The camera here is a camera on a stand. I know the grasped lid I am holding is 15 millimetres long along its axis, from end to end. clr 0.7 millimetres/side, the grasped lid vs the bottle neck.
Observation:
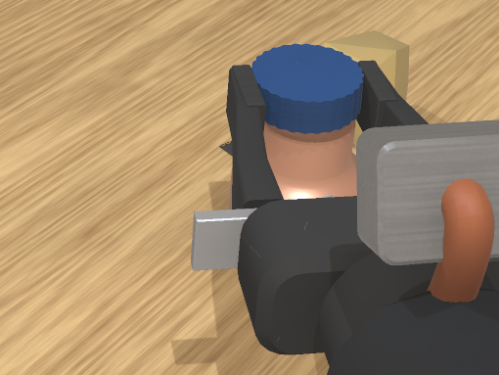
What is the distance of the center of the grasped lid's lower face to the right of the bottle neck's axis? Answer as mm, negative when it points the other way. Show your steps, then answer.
Leading end at (304, 102), bottle neck at (307, 116)
Gap along the axis ≈ 8.1 mm
Pushed straight on, it lands at (302, 118)
Its miss has a component of 4.1 px to the left
Scale that way ≈ 2.33 px/mm
Offset = 4.1 / 2.33 = 1.8 mm
=> -1.8

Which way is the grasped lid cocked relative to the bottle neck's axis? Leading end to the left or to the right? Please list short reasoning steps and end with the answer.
Leading end at (304, 102)
10 mm back along its center line: (306, 82)
If it were straight, that would be at (307, 82)
The difference has a component of 0.8 px to the left
At about 2.37 px/mm, that's 0.8 / 2.37 = 0.3 mm
Its tail end leans asin(0.3 / 10) = 2° that way, so its leading end points to the right
=> right

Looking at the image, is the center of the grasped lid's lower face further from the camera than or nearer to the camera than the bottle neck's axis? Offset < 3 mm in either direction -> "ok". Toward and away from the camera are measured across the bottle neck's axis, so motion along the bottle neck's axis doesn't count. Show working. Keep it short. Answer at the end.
Leading end at (304, 102), bottle neck at (307, 116)
Gap along the axis ≈ 8.1 mm
Pushed straight on, it lands at (302, 118)
Its miss has a component of 3.0 px nearer to the camera
Scale that way ≈ 1.25 px/mm
Offset = 3.0 / 1.25 = 2.4 mm
=> ok

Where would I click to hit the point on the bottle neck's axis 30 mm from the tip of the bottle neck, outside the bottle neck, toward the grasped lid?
(314, 56)

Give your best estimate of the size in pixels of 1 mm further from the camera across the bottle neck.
1.2

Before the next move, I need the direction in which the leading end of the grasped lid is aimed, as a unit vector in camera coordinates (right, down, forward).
[-0.02, 0.88, 0.48]

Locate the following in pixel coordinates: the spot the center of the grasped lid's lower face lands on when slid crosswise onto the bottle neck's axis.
(309, 100)

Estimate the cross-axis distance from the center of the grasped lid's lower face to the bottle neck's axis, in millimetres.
3.0
